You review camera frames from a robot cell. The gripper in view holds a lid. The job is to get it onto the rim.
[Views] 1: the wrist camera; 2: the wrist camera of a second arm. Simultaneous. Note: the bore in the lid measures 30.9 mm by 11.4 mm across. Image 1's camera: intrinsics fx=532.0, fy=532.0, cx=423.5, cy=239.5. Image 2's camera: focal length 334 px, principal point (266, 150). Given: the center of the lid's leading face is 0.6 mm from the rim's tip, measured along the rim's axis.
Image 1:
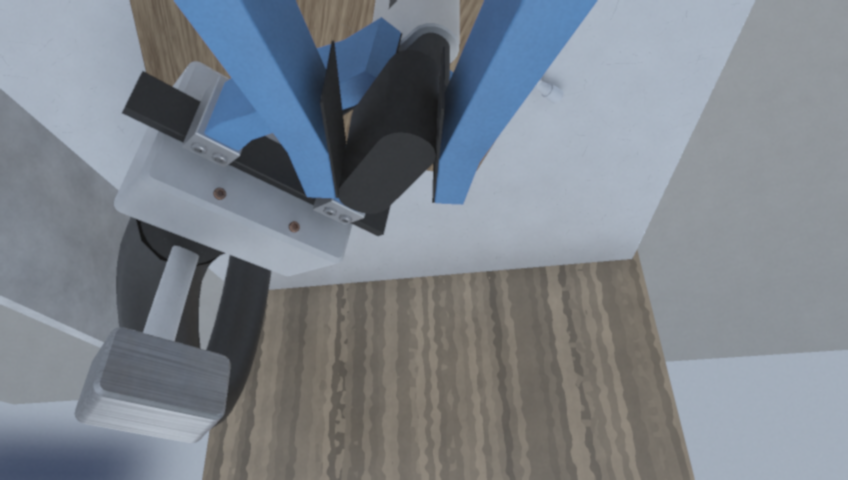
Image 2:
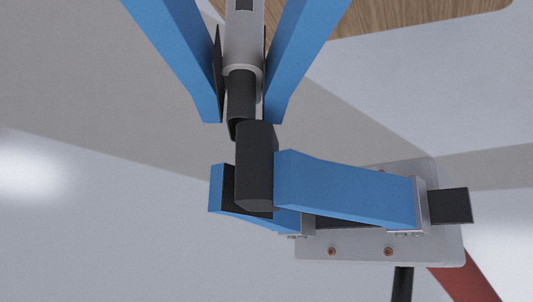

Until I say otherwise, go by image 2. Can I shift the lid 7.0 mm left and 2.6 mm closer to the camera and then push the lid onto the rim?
Not yet. Twist the lid 9° clockwise, as seen from its tail end. Then make that move, and guide it straight on.
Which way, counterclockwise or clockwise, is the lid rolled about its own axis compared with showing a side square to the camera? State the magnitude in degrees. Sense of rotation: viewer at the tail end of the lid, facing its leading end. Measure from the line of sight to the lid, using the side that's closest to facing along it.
9° counterclockwise
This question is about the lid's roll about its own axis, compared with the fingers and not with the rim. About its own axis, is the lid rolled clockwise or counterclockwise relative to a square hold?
clockwise
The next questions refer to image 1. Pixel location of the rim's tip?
(406, 112)
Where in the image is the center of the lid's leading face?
(393, 96)
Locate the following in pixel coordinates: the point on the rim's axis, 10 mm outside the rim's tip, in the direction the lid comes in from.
(404, 138)
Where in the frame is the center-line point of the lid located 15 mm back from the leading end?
(388, 136)
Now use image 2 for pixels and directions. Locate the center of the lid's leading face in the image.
(258, 135)
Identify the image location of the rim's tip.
(241, 131)
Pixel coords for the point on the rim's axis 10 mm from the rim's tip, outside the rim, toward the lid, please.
(240, 155)
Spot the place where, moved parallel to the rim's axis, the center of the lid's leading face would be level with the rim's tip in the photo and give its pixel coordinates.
(258, 133)
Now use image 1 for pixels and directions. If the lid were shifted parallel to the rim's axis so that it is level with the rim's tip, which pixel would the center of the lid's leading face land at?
(393, 94)
